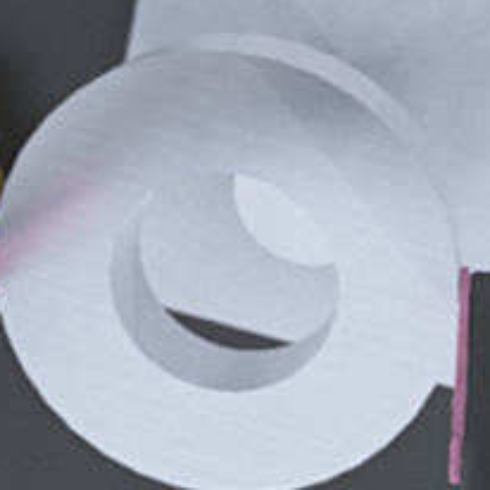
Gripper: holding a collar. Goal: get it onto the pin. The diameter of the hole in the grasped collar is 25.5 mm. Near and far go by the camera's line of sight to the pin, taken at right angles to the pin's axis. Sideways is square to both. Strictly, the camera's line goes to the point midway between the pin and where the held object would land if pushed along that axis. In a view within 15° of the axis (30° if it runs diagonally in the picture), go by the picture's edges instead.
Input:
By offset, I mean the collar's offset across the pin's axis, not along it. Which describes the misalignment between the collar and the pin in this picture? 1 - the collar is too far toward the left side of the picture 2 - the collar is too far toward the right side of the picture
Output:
1
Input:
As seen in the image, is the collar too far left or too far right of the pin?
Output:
Too far left
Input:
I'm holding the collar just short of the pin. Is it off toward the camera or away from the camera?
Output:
It's off away from the camera.
